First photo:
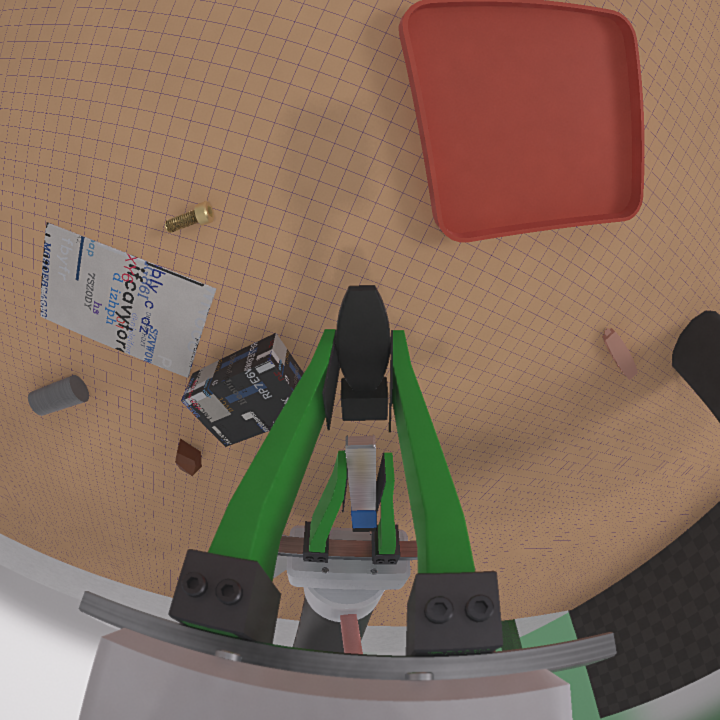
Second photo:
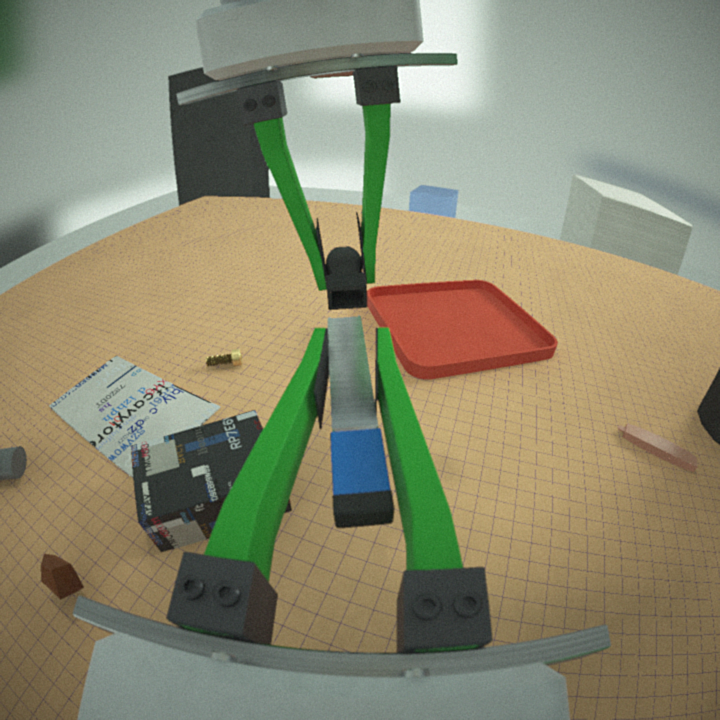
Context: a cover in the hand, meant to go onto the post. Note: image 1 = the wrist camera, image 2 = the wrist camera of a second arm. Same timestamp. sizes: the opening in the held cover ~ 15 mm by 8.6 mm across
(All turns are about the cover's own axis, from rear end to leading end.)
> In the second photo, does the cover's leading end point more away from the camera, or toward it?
Toward

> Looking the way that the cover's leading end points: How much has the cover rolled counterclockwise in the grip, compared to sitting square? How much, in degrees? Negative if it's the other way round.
5

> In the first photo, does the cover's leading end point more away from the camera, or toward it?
Away
